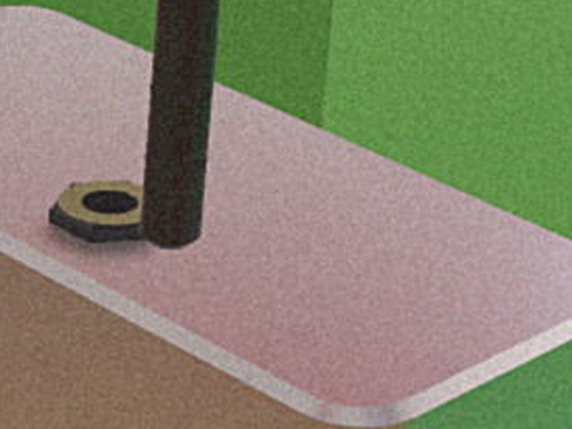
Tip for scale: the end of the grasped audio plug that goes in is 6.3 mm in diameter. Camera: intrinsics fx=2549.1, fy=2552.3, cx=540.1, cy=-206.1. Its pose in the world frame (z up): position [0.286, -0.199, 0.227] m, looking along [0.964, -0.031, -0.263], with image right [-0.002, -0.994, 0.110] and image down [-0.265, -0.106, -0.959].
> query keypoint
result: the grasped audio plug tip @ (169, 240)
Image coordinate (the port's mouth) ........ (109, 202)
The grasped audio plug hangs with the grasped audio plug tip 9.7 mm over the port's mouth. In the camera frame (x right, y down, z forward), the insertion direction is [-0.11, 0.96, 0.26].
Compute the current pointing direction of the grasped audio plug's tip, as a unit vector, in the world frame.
[0.00, 0.00, -1.00]

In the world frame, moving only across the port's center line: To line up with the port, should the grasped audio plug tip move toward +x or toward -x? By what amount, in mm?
28.2 mm +x

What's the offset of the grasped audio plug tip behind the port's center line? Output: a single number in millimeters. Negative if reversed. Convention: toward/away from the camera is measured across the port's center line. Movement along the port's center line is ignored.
-29.1

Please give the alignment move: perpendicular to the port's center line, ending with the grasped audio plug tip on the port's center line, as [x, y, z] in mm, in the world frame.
[28.2, 10.1, 0.0]

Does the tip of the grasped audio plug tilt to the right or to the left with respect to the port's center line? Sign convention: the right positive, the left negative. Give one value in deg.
0

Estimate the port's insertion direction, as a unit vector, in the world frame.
[0.00, 0.00, -1.00]
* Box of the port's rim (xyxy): [80, 190, 138, 215]
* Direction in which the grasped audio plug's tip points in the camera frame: [-0.11, 0.96, 0.26]
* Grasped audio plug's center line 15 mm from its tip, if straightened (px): (180, 105)
